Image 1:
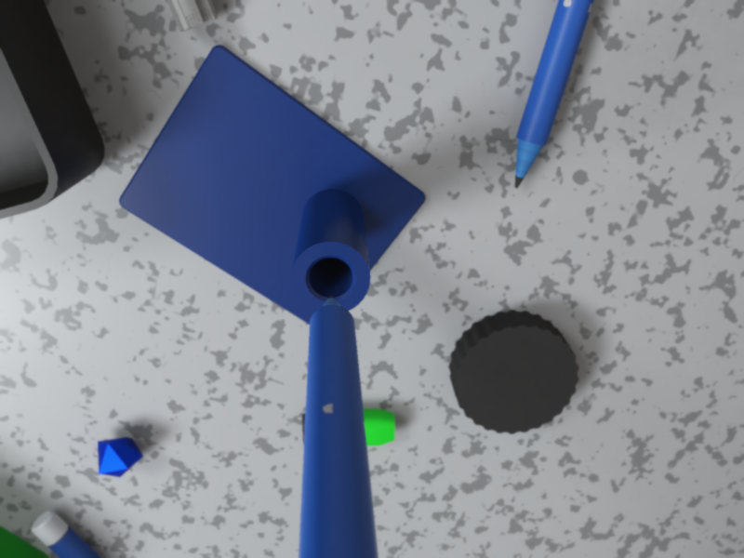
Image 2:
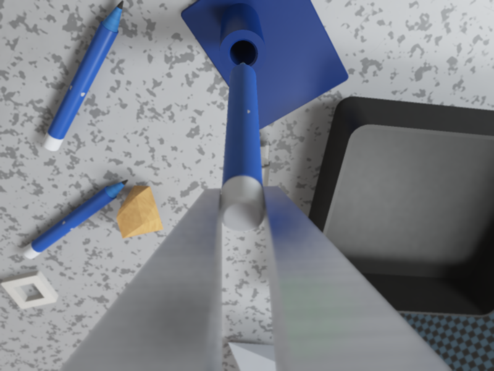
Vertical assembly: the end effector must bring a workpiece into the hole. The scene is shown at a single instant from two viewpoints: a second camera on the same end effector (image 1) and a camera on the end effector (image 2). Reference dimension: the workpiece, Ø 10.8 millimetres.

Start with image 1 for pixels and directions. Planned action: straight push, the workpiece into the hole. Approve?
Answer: Yes. It's lined up and straight, so guide it straight in.
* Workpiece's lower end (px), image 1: (331, 297)
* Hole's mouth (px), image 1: (330, 279)
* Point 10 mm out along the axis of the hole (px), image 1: (330, 293)
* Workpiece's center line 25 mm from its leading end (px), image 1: (332, 340)
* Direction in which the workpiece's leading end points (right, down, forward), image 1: [-0.07, -0.37, 0.93]
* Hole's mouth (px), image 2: (242, 54)
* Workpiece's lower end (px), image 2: (242, 63)
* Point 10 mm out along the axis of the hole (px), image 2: (243, 61)
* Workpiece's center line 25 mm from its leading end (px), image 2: (242, 84)
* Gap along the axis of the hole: 12.9 mm
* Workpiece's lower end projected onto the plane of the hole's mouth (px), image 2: (242, 54)
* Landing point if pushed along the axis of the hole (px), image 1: (331, 278)
